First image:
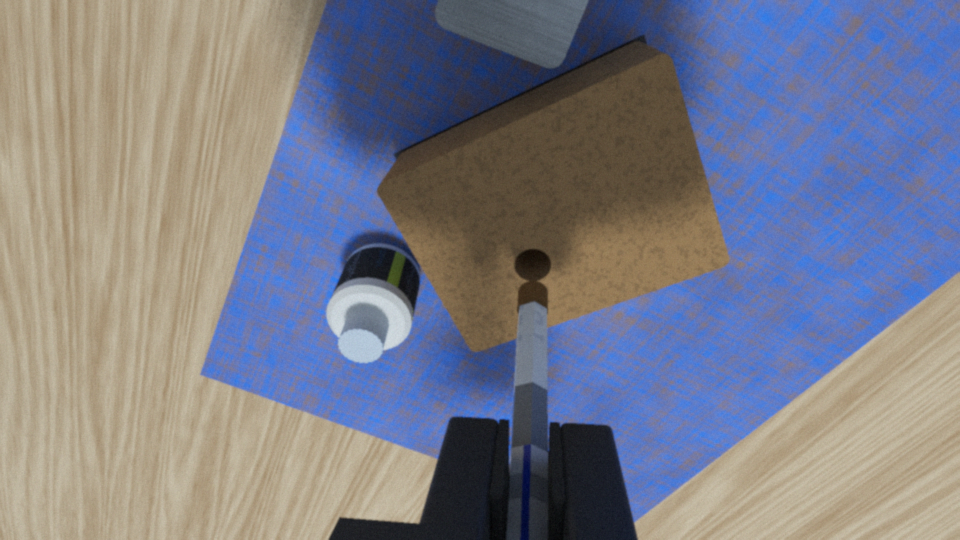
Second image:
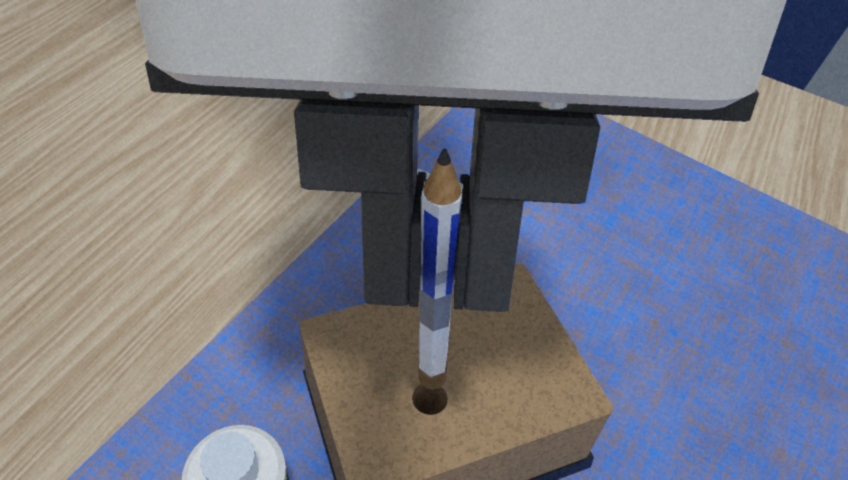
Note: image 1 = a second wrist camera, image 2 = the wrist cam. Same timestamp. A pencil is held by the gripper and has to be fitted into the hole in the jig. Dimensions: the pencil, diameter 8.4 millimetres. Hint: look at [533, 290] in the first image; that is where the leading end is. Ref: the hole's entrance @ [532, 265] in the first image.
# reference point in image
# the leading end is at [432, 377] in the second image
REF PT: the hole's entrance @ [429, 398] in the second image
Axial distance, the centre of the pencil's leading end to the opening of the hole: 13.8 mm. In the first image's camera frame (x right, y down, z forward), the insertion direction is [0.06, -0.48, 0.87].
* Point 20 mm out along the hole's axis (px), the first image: [534, 299]
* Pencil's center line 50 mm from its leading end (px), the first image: [528, 441]
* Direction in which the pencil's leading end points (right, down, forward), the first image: [0.10, -0.60, 0.80]
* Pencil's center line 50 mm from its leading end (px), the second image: [436, 291]
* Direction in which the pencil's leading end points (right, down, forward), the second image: [-0.01, 0.58, 0.82]
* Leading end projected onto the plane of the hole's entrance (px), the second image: [429, 400]
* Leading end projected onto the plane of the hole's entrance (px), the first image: [531, 267]

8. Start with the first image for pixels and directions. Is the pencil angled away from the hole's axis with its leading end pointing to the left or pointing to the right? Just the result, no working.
Right

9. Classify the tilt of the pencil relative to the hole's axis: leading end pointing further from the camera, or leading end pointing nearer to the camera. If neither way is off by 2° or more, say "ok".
Nearer

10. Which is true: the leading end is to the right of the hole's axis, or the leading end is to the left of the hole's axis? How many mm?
0 mm

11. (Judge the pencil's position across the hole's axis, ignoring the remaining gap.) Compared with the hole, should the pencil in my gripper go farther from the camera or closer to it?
It should go closer to the camera.

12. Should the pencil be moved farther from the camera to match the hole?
No

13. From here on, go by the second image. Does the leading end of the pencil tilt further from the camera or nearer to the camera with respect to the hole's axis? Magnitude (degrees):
Further, 8°

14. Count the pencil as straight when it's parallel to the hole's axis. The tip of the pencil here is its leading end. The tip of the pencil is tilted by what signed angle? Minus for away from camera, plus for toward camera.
-8°

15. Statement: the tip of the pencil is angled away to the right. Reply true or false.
true

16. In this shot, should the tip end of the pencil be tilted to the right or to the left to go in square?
It should be tilted to the left.
